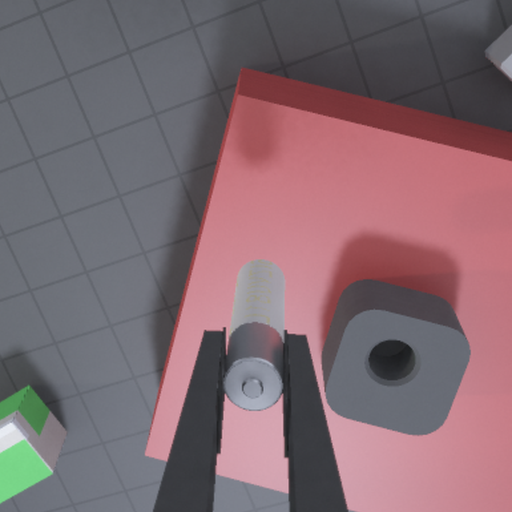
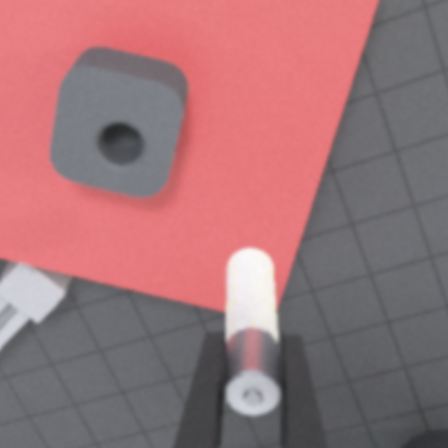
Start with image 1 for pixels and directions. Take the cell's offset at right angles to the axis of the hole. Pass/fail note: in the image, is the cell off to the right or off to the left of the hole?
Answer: Off to the left

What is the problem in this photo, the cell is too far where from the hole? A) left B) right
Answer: A

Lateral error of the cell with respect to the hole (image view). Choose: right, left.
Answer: Left

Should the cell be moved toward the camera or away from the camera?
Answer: away from the camera
